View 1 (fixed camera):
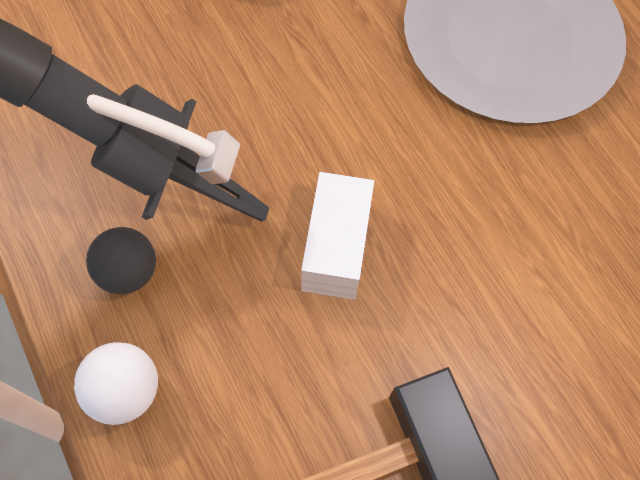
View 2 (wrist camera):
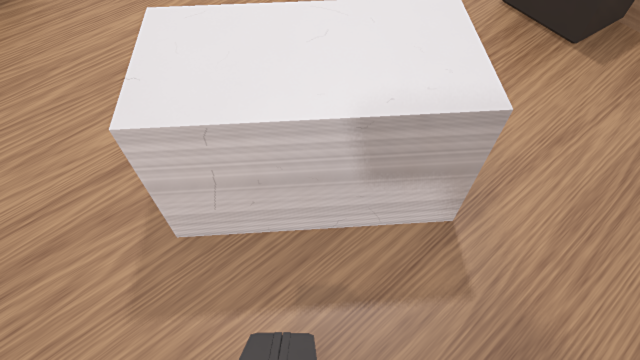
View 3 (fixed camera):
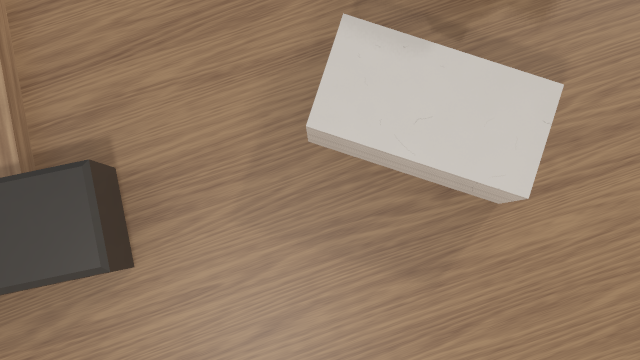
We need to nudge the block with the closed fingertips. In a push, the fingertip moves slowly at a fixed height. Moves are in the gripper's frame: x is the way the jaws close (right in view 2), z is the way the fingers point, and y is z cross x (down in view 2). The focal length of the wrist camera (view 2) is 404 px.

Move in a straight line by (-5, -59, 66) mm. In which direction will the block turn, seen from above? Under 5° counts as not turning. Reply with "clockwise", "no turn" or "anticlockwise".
clockwise
